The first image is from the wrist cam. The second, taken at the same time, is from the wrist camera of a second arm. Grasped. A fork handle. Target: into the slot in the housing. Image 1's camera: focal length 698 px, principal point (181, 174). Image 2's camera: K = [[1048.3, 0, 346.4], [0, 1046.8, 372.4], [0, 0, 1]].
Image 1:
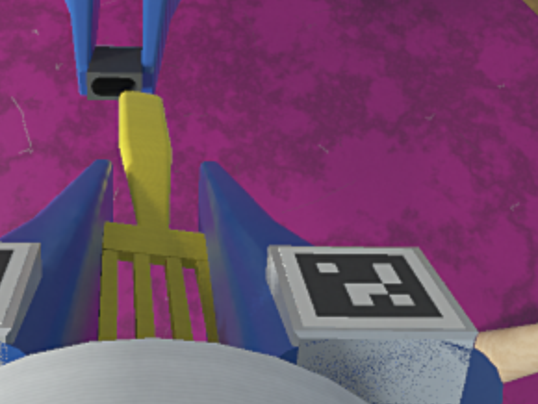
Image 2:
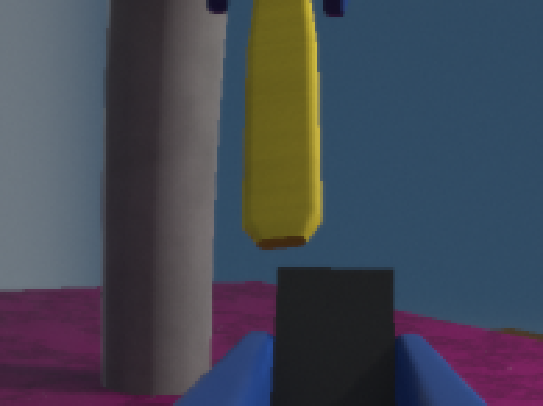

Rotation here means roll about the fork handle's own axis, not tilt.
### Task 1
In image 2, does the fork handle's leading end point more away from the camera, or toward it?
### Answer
Toward
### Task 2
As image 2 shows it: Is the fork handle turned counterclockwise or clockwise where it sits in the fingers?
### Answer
Counterclockwise
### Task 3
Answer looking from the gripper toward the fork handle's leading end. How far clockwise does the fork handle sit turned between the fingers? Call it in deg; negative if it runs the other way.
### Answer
8.4
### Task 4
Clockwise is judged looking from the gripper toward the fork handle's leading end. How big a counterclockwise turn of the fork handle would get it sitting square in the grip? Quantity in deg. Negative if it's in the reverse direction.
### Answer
8.4
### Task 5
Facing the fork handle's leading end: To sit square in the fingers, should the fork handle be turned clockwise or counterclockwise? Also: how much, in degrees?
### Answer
8.4° clockwise
